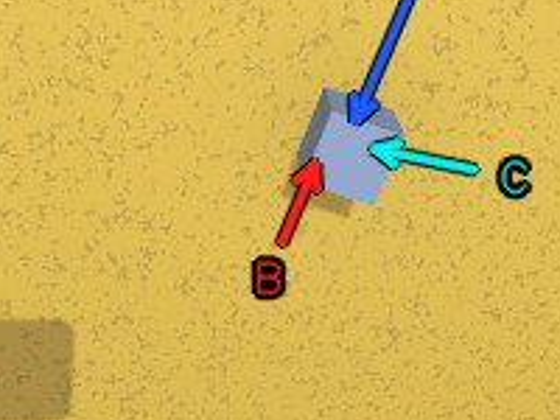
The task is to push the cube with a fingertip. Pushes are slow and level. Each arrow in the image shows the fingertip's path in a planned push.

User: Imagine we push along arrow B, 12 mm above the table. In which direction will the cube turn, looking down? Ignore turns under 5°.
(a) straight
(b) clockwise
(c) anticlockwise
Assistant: b
